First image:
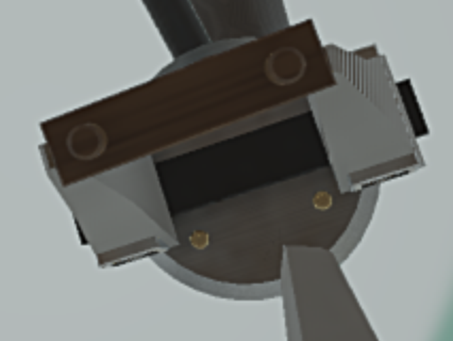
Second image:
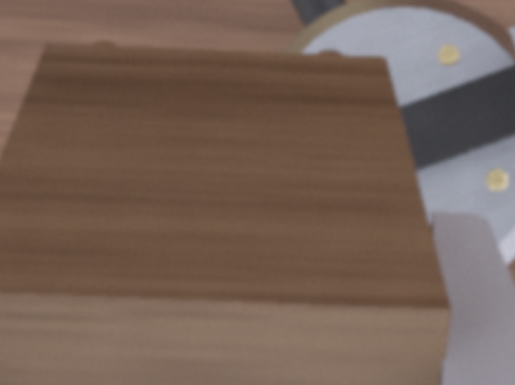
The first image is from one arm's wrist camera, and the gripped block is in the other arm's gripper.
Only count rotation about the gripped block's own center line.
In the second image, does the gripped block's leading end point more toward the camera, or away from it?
away
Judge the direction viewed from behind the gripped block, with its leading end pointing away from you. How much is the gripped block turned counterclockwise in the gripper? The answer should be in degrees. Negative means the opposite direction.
-2
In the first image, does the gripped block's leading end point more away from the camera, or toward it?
toward
